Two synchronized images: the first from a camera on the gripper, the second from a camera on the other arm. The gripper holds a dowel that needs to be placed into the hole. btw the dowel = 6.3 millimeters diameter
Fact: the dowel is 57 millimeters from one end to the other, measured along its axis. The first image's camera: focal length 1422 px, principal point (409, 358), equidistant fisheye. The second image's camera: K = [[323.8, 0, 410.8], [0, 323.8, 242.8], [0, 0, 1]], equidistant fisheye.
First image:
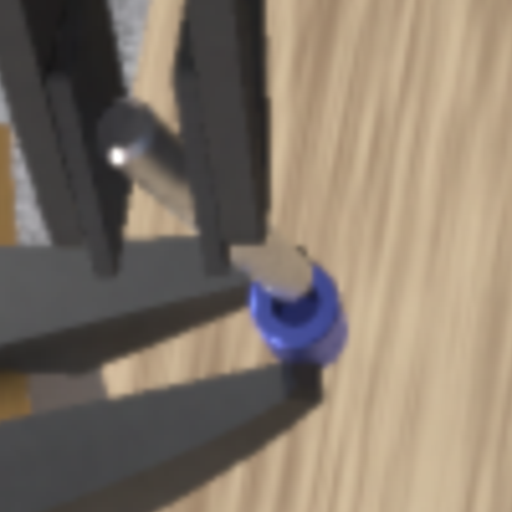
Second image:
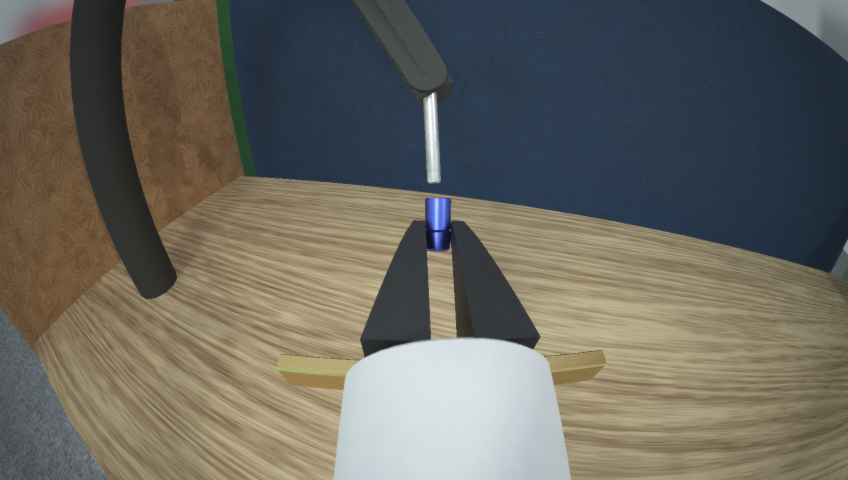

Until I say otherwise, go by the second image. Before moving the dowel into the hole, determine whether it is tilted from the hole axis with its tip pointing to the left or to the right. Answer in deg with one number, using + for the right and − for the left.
+3
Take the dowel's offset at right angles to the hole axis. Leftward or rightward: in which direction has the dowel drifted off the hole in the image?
Leftward
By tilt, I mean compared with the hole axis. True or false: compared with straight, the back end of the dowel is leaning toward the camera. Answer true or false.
true
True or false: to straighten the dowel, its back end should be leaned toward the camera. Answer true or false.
false
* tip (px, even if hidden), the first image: (290, 277)
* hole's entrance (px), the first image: (294, 302)
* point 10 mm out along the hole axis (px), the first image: (288, 287)
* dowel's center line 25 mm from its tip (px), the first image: (229, 223)
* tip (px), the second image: (434, 182)
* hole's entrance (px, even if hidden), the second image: (438, 198)
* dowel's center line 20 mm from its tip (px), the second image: (432, 139)
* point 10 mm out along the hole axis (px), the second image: (438, 176)
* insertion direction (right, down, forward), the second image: [-0.01, 1.00, 0.09]
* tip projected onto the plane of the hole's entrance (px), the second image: (434, 198)
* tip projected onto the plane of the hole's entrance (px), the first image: (294, 288)
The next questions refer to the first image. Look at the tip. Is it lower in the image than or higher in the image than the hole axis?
higher
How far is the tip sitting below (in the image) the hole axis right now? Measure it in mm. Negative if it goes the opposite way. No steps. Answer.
-2
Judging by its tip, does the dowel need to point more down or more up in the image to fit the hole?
up
